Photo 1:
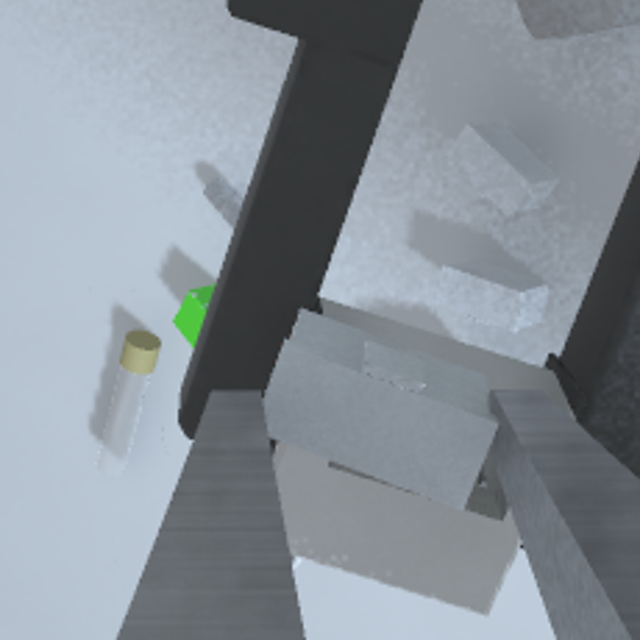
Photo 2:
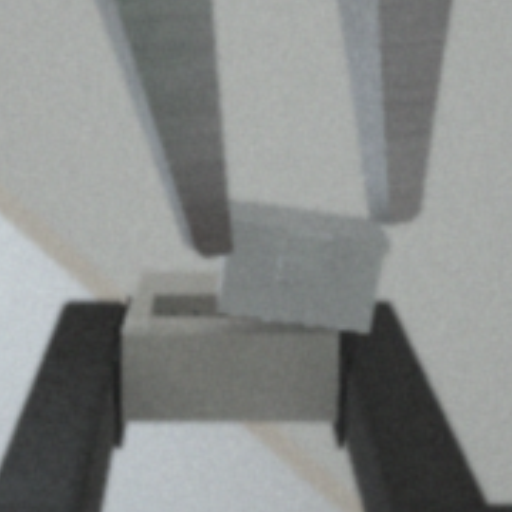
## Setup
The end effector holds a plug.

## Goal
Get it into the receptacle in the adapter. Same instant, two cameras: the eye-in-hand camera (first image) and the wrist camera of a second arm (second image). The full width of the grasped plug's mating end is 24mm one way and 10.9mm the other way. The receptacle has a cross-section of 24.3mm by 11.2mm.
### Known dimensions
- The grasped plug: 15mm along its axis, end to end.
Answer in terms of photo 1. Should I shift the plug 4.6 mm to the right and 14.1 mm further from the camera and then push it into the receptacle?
No. Tilt the plug's rear end 5° to the right and 8° further from the camera, pivoting on its leading end. Then make that move, and guide it straight in.
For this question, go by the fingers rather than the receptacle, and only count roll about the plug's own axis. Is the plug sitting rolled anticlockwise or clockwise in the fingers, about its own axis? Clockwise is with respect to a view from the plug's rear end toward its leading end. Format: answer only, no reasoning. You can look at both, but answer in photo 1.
clockwise
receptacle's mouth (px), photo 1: (430, 458)
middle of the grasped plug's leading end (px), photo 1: (377, 379)
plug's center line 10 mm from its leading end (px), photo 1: (374, 409)
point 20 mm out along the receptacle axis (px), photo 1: (451, 549)
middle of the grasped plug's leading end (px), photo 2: (289, 309)
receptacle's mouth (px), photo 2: (220, 305)
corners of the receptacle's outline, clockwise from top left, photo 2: (153, 294), (286, 294), (293, 317), (148, 317)
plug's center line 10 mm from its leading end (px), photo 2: (299, 251)
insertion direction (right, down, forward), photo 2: [0.00, 0.99, 0.11]
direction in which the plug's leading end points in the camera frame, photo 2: [-0.14, 0.97, 0.18]
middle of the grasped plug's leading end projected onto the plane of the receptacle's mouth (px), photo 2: (289, 326)
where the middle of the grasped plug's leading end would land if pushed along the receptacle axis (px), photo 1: (375, 368)
